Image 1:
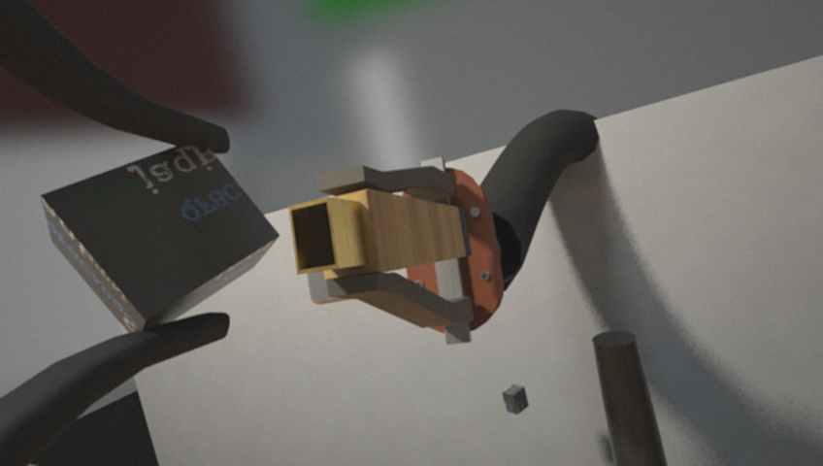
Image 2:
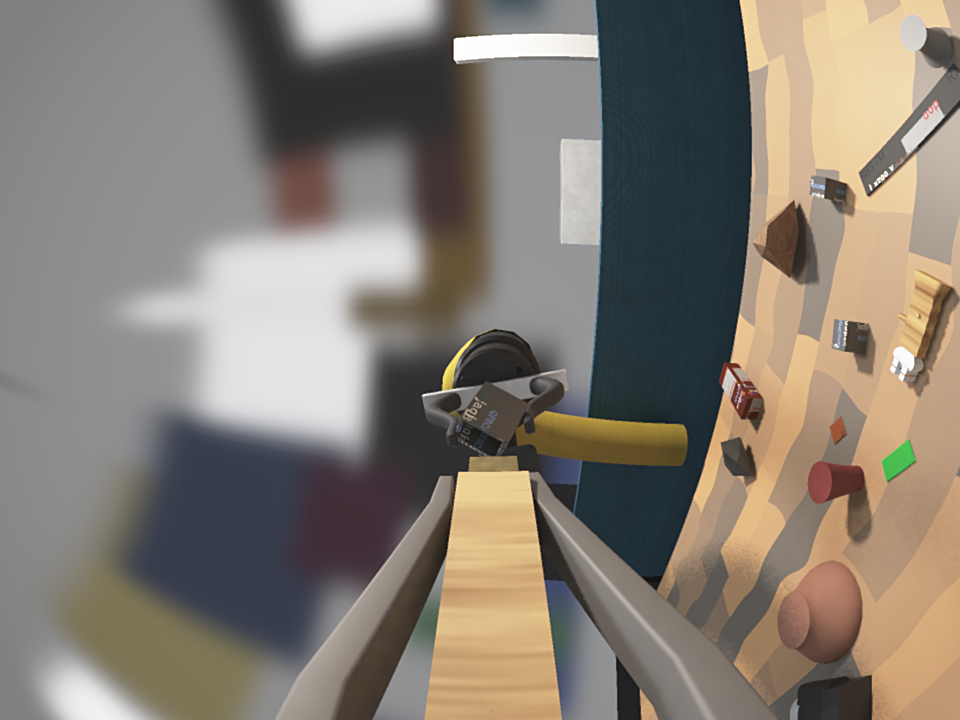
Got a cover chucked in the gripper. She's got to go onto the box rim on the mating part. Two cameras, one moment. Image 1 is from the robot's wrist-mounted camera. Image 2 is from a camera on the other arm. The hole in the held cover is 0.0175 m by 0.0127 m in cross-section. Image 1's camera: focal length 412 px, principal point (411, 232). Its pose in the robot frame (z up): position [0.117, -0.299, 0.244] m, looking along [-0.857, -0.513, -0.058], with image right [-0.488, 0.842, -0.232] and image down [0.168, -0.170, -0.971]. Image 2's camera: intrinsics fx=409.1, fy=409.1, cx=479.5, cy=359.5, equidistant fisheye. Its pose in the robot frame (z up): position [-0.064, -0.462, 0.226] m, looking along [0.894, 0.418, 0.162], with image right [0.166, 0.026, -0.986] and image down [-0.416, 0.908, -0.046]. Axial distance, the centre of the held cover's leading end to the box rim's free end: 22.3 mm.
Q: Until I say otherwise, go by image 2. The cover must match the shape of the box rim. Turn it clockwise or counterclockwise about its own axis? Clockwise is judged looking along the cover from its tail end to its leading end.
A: clockwise
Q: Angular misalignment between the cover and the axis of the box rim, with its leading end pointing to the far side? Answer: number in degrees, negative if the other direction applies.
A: 23
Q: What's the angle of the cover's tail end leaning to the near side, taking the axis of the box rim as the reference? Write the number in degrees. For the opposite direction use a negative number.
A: 23
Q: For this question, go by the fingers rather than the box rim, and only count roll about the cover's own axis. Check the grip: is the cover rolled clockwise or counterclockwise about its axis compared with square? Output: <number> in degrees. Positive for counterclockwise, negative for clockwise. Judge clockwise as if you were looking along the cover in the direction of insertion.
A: 26
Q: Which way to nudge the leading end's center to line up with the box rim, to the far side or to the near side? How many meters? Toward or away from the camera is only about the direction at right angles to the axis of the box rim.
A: far side, 0.001 m
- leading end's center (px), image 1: (230, 207)
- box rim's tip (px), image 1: (312, 236)
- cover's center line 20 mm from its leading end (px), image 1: (116, 266)
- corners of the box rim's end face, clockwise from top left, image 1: (288, 206), (328, 196), (338, 268), (297, 274)
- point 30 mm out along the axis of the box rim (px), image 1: (202, 238)
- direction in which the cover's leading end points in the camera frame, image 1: [0.56, -0.48, 0.67]
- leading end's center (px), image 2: (479, 440)
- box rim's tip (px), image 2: (493, 470)
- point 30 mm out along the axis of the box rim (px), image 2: (493, 433)
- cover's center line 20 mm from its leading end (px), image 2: (499, 408)
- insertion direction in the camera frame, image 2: [-0.03, 0.28, -0.96]
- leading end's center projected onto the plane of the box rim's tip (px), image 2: (477, 468)
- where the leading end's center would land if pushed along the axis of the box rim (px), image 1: (306, 212)
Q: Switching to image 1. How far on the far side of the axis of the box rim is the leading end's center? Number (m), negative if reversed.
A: 0.002
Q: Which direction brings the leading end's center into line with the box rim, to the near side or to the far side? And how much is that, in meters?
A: near side, 0.002 m
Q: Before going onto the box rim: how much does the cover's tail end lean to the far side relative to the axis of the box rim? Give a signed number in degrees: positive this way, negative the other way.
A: 16
